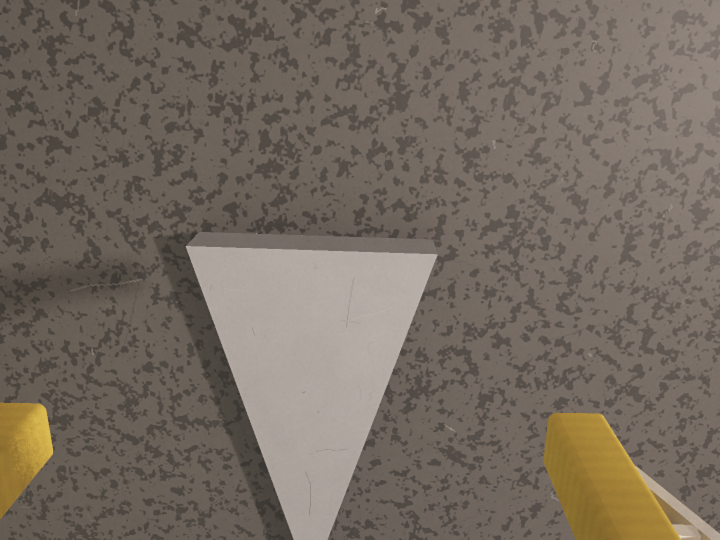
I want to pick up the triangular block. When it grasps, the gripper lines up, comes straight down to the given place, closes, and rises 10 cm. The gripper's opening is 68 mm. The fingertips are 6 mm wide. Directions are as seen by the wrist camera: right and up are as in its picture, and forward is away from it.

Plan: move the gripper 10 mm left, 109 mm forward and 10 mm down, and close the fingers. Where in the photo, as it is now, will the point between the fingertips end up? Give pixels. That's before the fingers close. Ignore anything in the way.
[299, 376]

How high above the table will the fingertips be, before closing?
5 mm

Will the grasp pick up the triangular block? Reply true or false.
true
